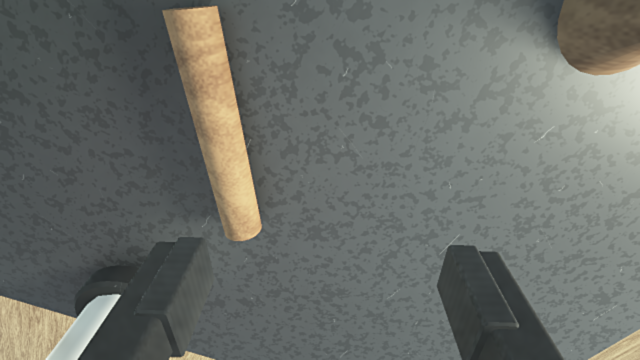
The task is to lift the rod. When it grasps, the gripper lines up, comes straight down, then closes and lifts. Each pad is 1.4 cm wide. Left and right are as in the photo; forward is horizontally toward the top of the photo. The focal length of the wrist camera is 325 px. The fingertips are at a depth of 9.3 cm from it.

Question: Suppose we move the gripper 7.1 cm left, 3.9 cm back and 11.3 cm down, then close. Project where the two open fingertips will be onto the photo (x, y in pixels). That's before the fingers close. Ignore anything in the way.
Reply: (168, 175) and (269, 177)

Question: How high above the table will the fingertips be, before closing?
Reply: 1.3 cm

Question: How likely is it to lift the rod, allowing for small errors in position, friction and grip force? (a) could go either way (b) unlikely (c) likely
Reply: c
